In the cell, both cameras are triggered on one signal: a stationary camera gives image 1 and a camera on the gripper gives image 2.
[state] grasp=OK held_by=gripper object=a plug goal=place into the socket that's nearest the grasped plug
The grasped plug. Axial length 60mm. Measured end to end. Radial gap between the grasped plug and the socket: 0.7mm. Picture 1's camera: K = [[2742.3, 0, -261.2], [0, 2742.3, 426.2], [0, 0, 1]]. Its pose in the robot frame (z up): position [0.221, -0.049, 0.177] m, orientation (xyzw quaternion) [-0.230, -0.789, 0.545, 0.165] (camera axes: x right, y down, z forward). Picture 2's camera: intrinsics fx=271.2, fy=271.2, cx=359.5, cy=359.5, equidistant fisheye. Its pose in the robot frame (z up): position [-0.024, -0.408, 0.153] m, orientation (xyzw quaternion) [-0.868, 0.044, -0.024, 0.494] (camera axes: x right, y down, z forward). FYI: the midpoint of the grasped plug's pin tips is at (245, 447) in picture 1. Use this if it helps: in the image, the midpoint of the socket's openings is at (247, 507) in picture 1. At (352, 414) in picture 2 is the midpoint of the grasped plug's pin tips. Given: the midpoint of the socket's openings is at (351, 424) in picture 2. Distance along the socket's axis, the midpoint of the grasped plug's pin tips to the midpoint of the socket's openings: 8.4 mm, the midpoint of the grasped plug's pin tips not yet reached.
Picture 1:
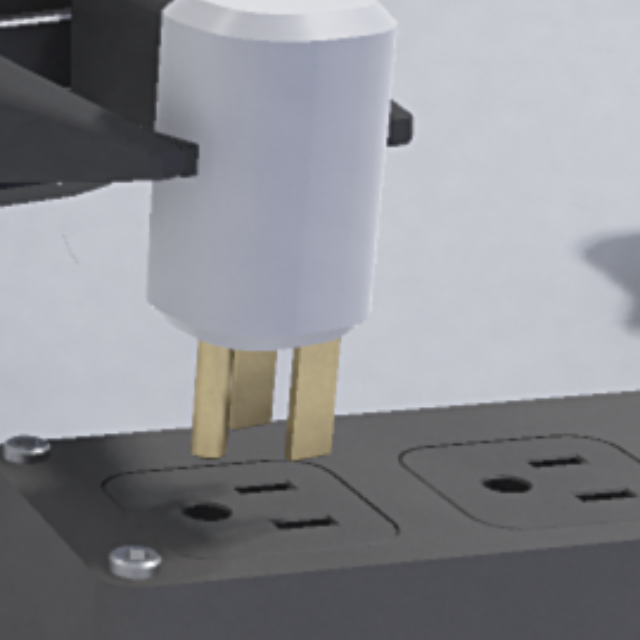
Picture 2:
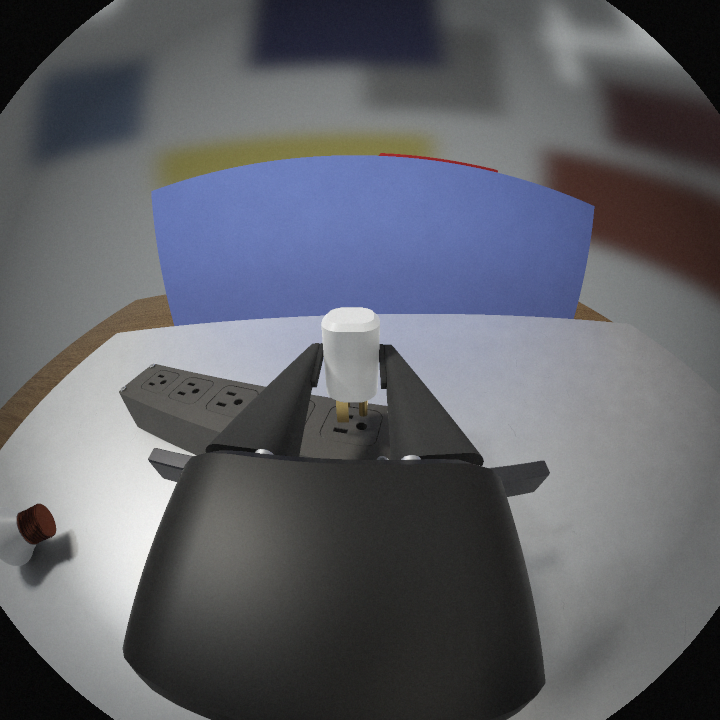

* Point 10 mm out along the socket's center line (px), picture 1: (253, 436)
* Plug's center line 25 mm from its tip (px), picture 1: (259, 264)
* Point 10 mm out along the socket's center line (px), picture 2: (351, 411)
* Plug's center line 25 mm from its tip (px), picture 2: (352, 378)
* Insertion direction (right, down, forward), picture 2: [0.00, 0.86, 0.51]
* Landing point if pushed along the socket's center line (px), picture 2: (353, 424)
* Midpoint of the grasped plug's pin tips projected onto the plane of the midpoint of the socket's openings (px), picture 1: (240, 507)
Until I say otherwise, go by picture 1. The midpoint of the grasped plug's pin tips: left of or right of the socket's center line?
Left
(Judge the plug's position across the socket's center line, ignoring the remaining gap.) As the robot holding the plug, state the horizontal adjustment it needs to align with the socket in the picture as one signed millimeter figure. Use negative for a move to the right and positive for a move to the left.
-0.9 mm
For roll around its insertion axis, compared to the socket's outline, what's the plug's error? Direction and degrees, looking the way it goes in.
Counterclockwise 12°
